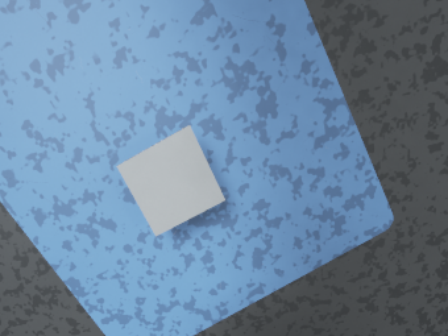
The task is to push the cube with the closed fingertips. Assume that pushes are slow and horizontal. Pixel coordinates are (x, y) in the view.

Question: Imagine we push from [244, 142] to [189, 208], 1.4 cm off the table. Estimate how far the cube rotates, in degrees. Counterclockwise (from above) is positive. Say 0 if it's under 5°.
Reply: -46
